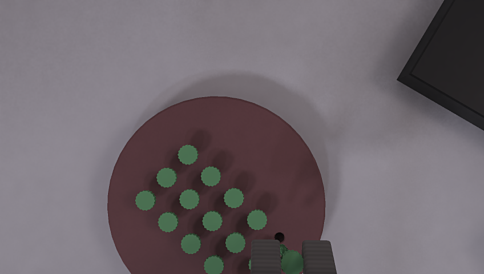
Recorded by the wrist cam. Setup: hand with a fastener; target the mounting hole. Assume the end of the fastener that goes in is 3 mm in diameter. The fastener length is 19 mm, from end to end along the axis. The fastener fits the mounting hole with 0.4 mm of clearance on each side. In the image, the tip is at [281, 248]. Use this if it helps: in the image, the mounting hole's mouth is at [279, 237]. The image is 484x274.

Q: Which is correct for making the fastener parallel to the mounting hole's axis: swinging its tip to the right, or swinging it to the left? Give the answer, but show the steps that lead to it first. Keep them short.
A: Tip at [281, 248]
10 mm back along its center line: [287, 256]
If it were straight, that would be at [283, 256]
The difference has a component of 3.9 px to the right
At about 3.18 px/mm, that's 3.9 / 3.18 = 1.2 mm
Its rear end leans asin(1.2 / 10) = 7° that way, so its tip points to the left
So: Right

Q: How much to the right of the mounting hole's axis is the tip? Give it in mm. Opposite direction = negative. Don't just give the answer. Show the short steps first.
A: Tip at [281, 248], mounting hole at [279, 237]
Gap along the axis ≈ 15.8 mm
Pushed straight in, it lands at [279, 237]
Its miss has a component of 0.2 px to the right
Scale that way ≈ 2.68 px/mm
Offset = 0.2 / 2.68 = 0.1 mm
So: 0.1
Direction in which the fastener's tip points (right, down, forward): [-0.09, 0.01, 1.00]
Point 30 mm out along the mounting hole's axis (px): [283, 259]
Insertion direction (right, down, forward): [0.04, 0.01, 1.00]
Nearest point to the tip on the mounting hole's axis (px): [281, 248]
